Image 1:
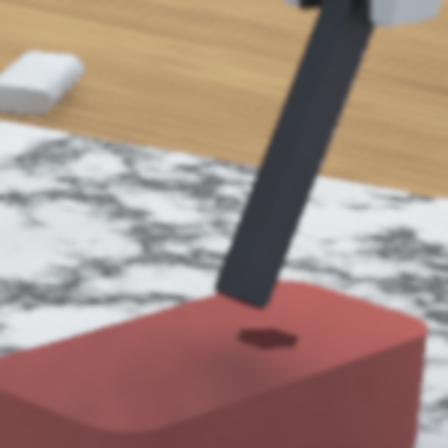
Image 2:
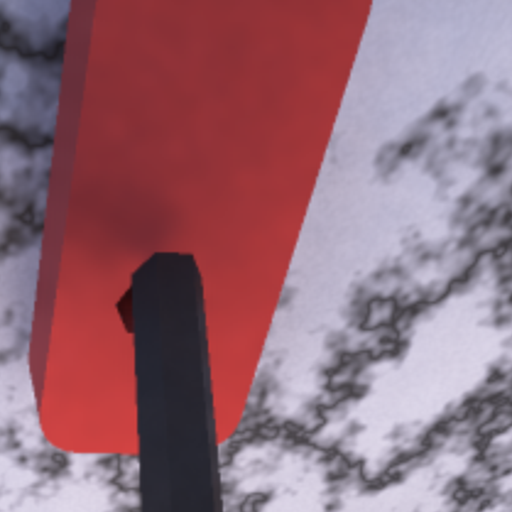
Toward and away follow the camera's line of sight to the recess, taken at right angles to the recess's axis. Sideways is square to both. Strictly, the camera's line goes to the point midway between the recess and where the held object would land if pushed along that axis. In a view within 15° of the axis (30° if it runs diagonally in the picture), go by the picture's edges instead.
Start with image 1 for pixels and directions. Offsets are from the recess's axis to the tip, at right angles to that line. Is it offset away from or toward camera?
Toward

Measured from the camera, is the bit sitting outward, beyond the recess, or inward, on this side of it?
Inward

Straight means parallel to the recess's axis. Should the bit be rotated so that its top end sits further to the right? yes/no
no

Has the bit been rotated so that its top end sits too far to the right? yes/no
yes

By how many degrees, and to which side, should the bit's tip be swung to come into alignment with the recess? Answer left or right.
16.3 degrees, right

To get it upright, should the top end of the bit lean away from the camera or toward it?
toward

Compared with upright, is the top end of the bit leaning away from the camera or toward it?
away

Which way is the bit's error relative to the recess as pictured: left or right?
Left

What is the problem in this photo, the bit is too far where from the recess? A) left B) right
A
